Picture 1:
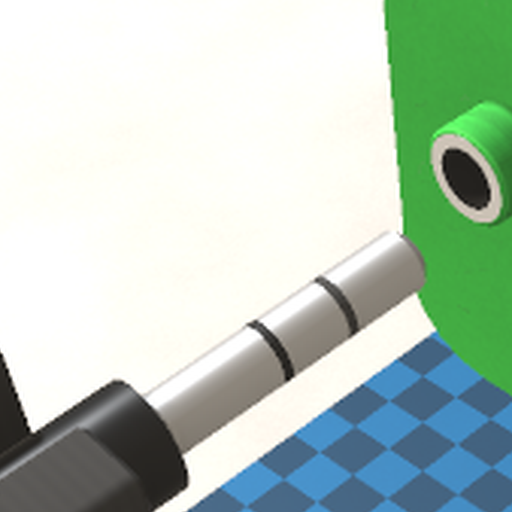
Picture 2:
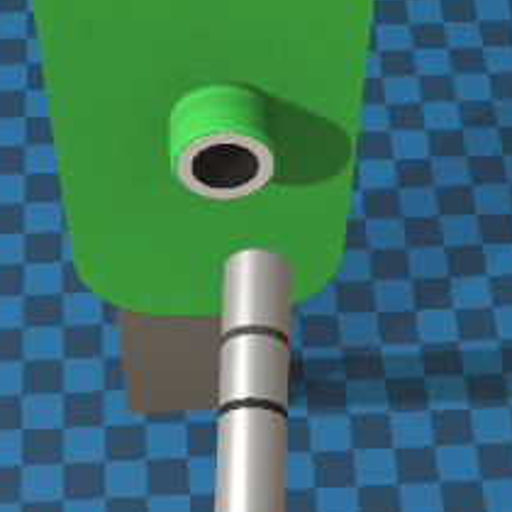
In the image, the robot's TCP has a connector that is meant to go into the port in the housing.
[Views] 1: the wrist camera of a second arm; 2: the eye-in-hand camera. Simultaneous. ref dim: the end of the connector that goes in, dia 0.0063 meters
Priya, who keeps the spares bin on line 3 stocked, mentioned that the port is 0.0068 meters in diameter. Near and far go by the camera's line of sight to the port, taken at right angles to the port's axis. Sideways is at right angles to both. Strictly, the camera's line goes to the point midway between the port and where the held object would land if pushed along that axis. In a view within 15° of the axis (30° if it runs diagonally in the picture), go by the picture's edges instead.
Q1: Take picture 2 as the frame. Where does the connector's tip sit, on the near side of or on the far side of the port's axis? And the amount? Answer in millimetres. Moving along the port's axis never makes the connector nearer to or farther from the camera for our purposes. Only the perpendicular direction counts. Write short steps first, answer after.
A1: Picture 2: tip at [257, 259], port at [225, 166]
Picture 1: tip at [410, 254], port at [466, 178]
Let g be the gap along the axis, d the offset away from picture 2's camera, and s the offset to the right in picture 2
s ≈ 2.7 mm
In picture 2 it looks 8.8 mm out along the axis: 0.76 g + 0.65 d - 0.01 s = 8.8
In picture 1 it looks 3.1 mm across the axis (down is positive): 0.73 d + 0.69 s = 3.1
Solving: g = 10.2 mm, d = 1.7 mm
Answer: far side, 1.7 mm
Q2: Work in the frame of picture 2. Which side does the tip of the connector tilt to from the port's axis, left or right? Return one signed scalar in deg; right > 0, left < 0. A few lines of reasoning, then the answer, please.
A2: Tip at [257, 259]
20 mm back along its center line: [251, 447]
If it were straight, that would be at [267, 438]
The difference has a component of 15.6 px left
At about 11.0 px/mm, that's 15.6 / 11.0 = 1.4 mm
Its back end leans asin(1.4 / 20) = 4° that way, so its tip points right
Answer: 4
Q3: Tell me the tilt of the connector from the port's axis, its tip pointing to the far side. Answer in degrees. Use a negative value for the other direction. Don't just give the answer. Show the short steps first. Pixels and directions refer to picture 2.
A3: If it were straight, the connector would be seen about 53° from end-on
It's seen about 58° from end-on
Its back end leans 58 - 53 = 5° to the far side, so its tip points to the near side
Answer: -5
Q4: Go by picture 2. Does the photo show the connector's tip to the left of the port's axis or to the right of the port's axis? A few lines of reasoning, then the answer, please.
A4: Tip at [257, 259], port at [225, 166]
Gap along the axis ≈ 10.2 mm
Pushed straight in, it lands at [252, 177]
Its miss has a component of 27.1 px right
Scale that way ≈ 10.04 px/mm
Offset = 27.1 / 10.04 = 2.7 mm
Answer: right
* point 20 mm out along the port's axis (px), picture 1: [310, 279]
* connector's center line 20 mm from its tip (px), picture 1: [240, 371]
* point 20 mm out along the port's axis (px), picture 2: [232, 334]
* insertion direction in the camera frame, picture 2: [-0.04, -0.89, 0.46]
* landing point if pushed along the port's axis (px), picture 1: [487, 204]
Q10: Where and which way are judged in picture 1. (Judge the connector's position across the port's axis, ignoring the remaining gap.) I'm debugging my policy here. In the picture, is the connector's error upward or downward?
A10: Downward
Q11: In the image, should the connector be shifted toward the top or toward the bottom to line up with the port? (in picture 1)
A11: Toward the top
